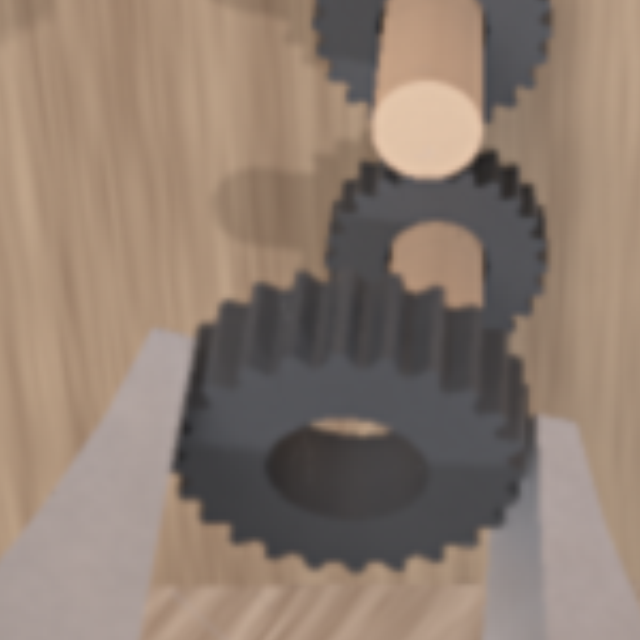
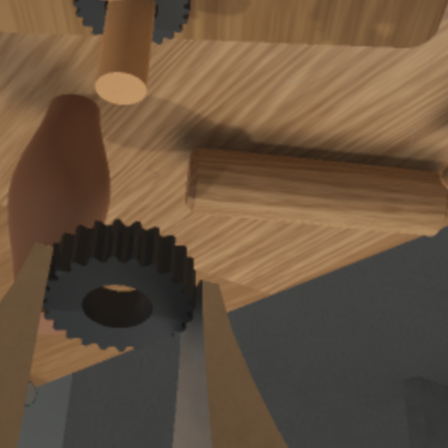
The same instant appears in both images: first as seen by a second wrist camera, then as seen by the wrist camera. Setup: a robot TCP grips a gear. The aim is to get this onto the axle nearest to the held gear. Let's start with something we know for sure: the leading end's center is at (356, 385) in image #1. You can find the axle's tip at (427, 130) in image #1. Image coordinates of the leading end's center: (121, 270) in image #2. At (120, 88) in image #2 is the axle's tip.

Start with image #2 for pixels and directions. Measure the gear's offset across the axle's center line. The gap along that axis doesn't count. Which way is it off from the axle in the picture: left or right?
Right
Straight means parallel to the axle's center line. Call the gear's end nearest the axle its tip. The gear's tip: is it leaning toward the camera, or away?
away
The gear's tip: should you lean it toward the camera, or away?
toward
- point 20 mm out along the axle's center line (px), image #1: (420, 252)
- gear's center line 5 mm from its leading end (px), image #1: (350, 444)
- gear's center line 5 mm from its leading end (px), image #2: (118, 295)
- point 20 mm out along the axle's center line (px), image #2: (109, 180)
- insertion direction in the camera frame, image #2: [0.04, -0.83, 0.56]
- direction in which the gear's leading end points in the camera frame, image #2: [0.00, -0.67, 0.74]
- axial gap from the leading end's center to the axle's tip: 36.7 mm
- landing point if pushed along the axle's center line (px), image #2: (141, 89)
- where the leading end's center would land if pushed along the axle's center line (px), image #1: (383, 131)
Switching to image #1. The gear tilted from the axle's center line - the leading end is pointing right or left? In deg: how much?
right, 1 deg
